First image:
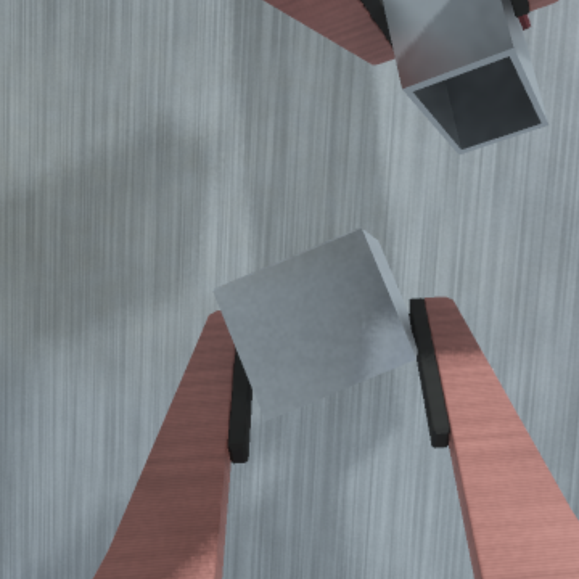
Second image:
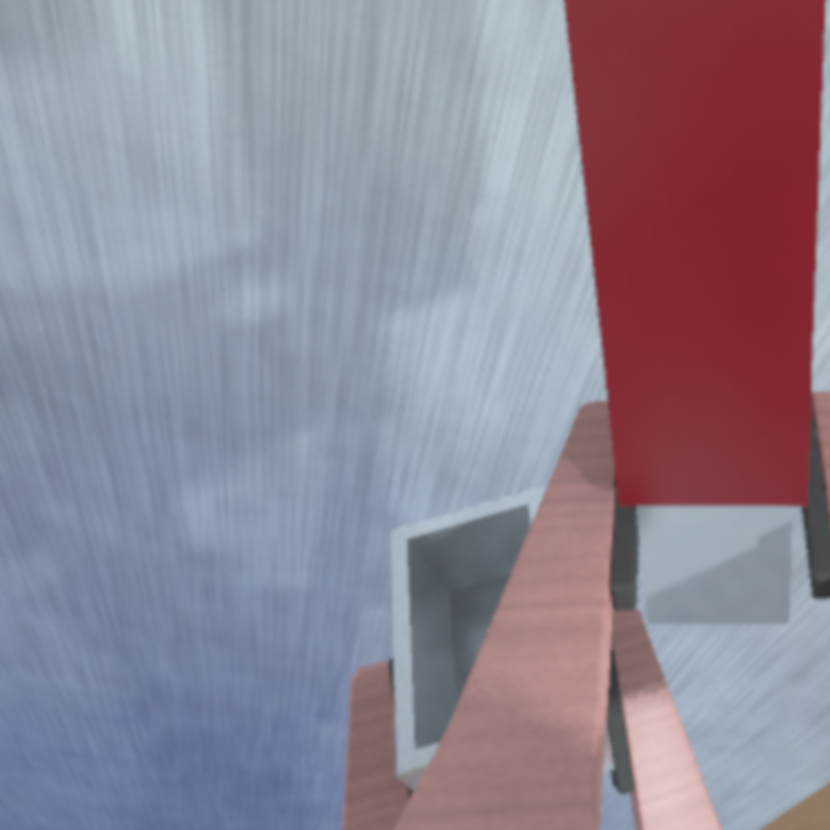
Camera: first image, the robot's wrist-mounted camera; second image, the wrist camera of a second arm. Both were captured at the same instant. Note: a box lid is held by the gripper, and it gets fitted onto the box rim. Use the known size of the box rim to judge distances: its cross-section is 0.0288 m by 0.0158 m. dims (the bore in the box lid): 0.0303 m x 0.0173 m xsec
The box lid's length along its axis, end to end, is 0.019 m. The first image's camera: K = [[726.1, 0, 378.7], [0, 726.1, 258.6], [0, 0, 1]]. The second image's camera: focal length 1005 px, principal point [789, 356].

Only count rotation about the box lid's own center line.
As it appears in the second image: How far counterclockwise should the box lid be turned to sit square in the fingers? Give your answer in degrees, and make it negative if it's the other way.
7.8
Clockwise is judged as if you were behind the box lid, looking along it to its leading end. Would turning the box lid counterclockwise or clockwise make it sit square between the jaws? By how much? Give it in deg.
7.8° clockwise
